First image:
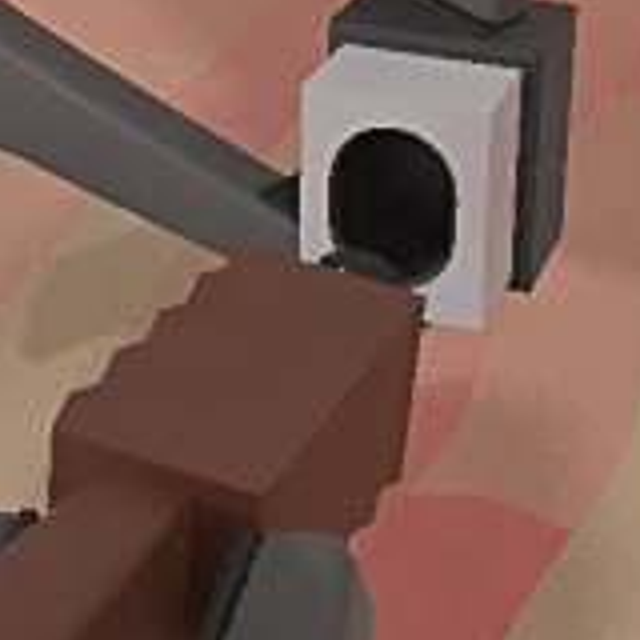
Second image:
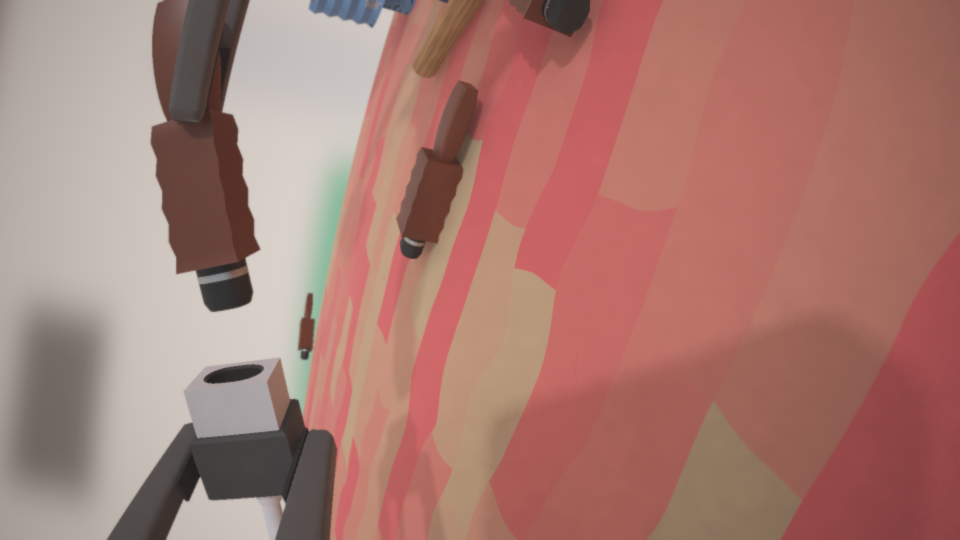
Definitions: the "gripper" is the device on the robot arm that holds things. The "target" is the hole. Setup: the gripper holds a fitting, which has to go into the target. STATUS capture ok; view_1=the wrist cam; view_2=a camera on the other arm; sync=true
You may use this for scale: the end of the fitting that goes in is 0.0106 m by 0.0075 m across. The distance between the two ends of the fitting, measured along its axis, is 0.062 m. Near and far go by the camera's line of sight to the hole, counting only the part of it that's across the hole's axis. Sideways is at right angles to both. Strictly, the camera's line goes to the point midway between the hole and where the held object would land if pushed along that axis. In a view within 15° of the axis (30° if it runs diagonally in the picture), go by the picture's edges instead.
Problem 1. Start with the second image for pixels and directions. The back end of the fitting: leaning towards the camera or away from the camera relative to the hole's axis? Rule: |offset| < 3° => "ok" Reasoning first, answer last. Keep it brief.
If it were straight, the fitting would be seen about 80° from end-on
It's seen about 79° from end-on
Its back end leans 80 - 79 = 1° towards the camera, so its tip points away from the camera
So: ok

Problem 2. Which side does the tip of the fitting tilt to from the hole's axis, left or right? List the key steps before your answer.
Tip at (230,306)
50 mm back along its center line: (185,53)
If it were straight, that would be at (200,52)
The difference has a component of 14.9 px left
At about 4.99 px/mm, that's 14.9 / 4.99 = 3.0 mm
Its back end leans asin(3.0 / 50) = 3° that way, so its tip points right
So: right

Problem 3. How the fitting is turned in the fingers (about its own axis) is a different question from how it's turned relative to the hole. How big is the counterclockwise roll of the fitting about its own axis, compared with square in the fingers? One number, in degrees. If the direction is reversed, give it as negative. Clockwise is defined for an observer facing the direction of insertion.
-15

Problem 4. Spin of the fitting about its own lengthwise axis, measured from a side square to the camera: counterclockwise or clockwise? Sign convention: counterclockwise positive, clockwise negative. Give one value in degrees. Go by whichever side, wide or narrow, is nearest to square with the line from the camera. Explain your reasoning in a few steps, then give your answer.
Across its tip, its midline runs from (211,309) to (250,302)
Square to the camera, that would run from (209,311) to (251,300)
So it's rolled about 25° clockwise
So: -25

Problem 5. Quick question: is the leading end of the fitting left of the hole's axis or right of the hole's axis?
right

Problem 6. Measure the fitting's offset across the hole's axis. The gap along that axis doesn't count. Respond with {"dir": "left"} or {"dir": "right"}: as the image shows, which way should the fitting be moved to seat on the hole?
{"dir": "left"}

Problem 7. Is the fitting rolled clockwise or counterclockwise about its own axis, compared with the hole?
clockwise

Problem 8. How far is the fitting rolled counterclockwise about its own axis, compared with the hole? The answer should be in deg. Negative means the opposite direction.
-6

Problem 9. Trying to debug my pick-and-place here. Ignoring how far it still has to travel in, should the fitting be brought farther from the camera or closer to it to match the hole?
Closer

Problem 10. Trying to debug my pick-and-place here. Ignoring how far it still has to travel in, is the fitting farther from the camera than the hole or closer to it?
Farther
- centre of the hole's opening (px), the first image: (391,209)
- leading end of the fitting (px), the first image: (361,312)
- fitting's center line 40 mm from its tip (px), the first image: (122,592)
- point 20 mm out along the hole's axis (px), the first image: (307,324)
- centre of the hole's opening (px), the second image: (233,373)
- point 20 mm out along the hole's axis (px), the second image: (212,274)
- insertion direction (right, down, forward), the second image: [0.11, 0.98, 0.18]
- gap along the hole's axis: 13.2 mm
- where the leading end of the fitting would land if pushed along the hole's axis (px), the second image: (244,369)
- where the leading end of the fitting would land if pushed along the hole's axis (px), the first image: (413,237)

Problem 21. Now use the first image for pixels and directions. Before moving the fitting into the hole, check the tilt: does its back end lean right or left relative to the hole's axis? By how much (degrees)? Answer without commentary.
left, 1°
